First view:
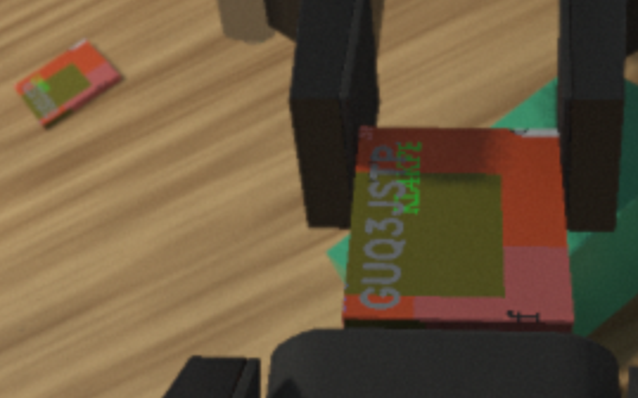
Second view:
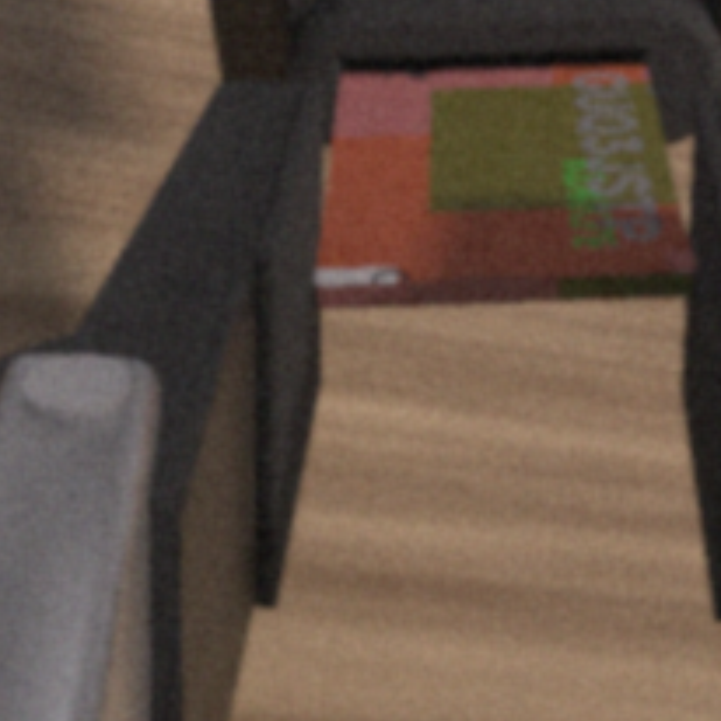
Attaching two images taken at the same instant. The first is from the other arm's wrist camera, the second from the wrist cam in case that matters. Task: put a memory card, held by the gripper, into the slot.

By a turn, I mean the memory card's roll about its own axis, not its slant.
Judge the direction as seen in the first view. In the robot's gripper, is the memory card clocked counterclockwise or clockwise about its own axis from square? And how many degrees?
Clockwise, 3°
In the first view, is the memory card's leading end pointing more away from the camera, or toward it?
Toward
